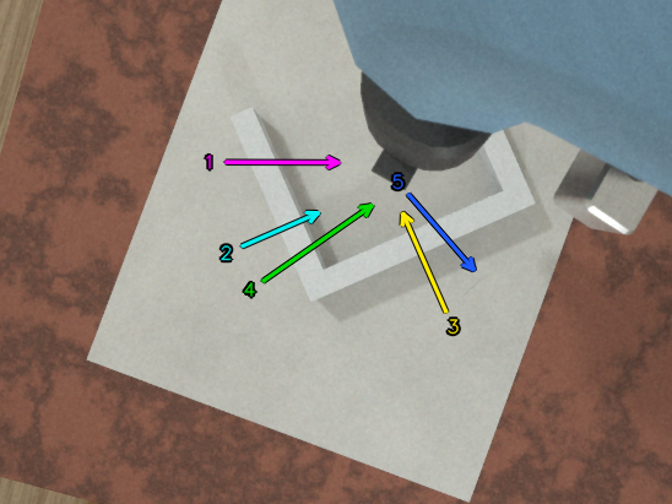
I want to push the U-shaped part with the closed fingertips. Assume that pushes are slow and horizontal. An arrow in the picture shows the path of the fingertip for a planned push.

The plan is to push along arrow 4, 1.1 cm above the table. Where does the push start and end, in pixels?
From (263, 280) to (371, 205)

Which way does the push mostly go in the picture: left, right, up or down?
right

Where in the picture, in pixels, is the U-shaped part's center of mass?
(393, 188)

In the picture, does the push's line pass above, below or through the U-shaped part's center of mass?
Through it

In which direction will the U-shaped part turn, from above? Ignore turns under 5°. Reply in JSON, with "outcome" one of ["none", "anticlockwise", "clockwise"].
{"outcome": "none"}
